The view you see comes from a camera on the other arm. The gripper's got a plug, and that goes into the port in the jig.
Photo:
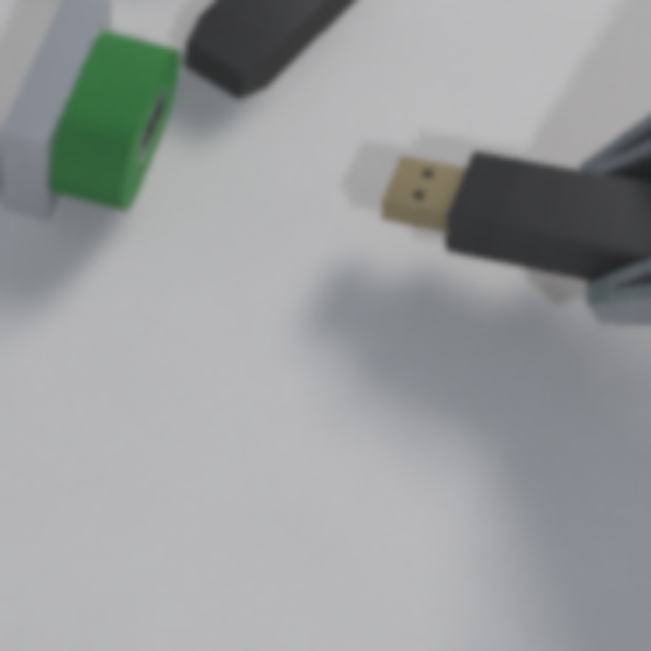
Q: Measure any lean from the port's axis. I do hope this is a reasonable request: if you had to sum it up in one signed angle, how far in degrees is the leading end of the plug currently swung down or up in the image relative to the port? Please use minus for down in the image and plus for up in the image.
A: -3°
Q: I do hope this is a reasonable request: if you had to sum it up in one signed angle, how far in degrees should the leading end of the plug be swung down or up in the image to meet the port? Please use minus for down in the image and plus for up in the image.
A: +3°
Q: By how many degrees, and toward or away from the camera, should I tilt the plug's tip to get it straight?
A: 8 degrees, toward the camera.
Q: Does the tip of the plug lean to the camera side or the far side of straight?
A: It leans to the far side, by 8°.
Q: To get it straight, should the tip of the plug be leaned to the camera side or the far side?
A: Lean it 8° to the camera side.
